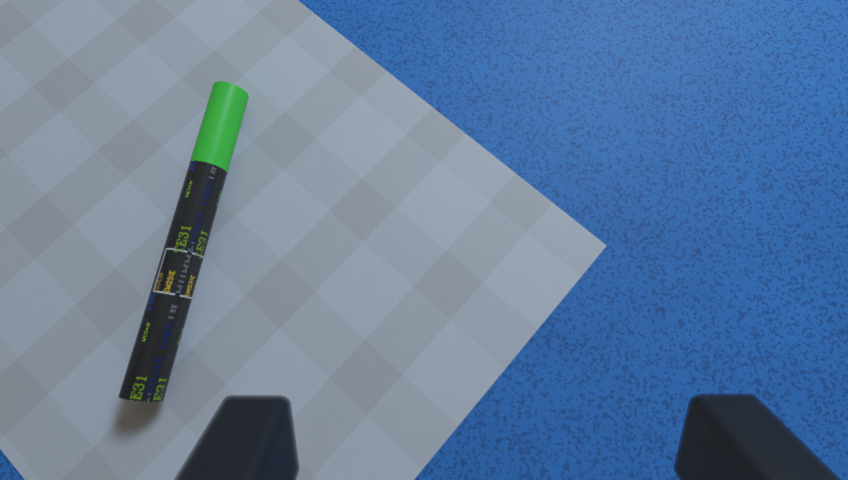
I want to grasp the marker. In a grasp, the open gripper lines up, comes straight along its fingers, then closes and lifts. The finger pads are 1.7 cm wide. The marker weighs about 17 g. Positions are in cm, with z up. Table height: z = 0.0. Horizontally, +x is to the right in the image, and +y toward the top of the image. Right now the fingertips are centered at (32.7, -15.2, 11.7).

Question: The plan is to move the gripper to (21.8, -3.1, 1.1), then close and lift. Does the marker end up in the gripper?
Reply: Yes.
